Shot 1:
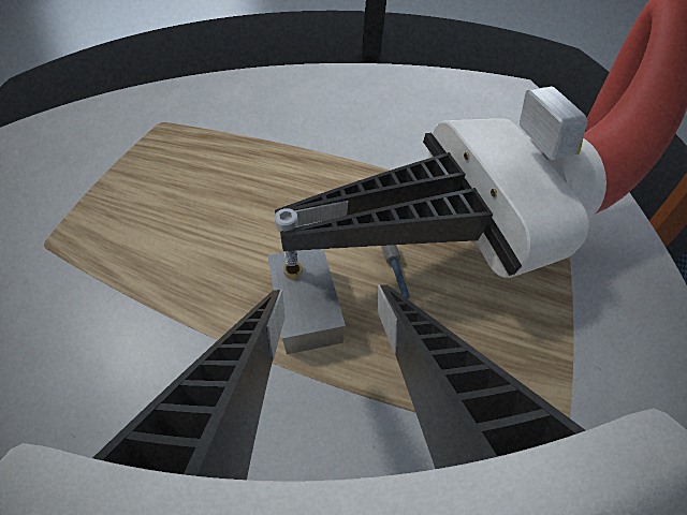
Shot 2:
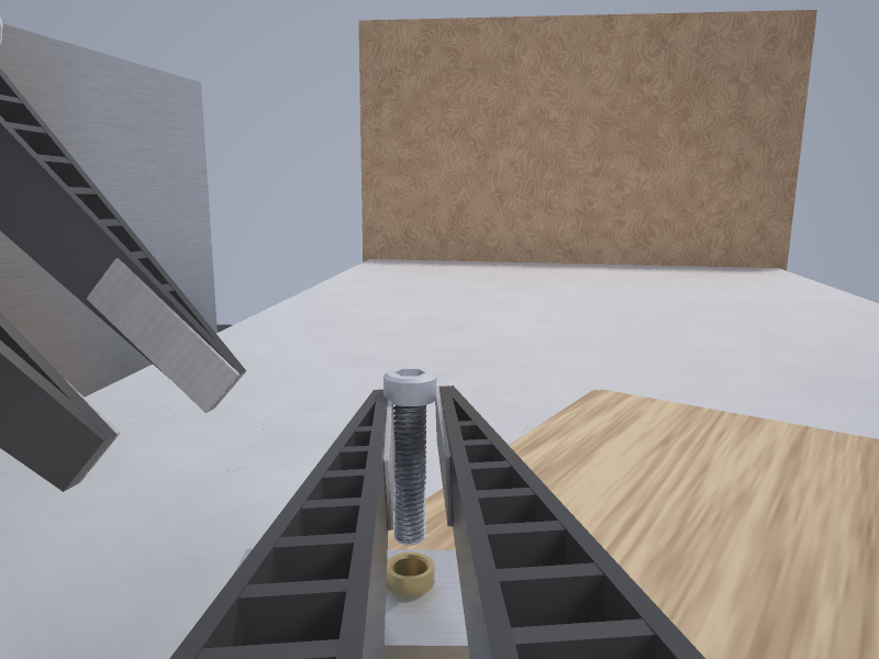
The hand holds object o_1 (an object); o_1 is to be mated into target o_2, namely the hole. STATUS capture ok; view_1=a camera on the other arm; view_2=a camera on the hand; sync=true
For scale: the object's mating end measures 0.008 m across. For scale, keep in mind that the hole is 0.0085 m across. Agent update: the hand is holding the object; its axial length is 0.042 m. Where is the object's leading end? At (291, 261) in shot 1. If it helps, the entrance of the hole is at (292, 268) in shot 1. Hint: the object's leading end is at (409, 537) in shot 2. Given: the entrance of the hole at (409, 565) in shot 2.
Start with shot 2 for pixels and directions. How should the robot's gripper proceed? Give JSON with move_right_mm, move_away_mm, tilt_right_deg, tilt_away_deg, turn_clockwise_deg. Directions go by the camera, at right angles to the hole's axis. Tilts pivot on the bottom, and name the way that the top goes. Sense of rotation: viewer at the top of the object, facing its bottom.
{"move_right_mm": 0.0, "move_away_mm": -0.1, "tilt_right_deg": 0, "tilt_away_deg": 0, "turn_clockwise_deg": 0}
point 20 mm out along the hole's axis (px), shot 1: (290, 249)
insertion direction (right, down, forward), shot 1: [-0.05, 0.59, 0.81]
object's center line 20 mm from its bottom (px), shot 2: (410, 461)
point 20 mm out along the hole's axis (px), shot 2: (409, 490)
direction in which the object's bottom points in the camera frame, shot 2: [-0.01, 0.98, 0.21]
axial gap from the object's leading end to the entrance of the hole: 7.4 mm
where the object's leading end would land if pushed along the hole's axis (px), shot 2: (409, 564)
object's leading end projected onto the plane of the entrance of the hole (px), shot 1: (292, 268)
